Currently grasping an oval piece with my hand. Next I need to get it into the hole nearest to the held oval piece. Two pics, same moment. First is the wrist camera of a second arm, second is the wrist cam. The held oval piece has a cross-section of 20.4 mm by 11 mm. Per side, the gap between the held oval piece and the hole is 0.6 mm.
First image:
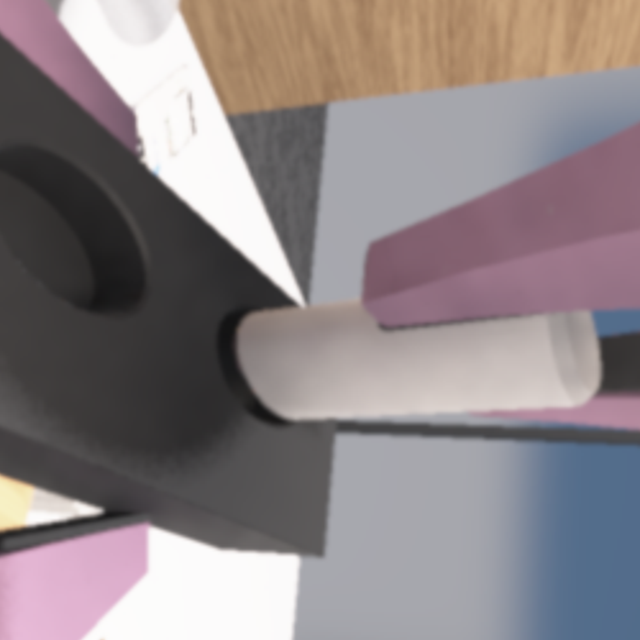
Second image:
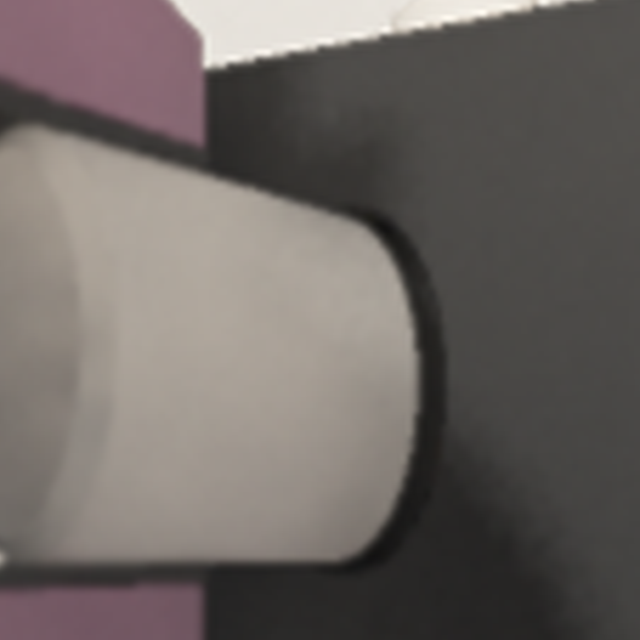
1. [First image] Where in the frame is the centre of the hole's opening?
(265, 369)

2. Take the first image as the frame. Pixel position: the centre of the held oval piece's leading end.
(271, 368)

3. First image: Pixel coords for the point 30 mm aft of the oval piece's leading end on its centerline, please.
(558, 342)

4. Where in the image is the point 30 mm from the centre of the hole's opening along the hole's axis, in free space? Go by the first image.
(549, 343)

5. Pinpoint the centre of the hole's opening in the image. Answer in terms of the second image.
(348, 392)

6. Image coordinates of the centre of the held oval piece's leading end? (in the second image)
(342, 391)

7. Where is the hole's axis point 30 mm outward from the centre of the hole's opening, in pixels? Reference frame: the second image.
(44, 349)

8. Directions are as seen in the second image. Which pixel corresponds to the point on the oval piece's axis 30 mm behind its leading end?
(34, 347)

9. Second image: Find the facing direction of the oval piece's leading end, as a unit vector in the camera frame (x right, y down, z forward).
[0.60, -0.02, 0.80]

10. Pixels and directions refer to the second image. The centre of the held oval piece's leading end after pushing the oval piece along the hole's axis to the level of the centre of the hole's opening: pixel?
(348, 392)

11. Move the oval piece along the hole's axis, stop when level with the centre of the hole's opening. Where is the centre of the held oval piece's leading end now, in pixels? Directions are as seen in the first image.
(265, 369)

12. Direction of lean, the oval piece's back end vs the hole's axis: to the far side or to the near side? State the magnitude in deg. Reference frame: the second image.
0°
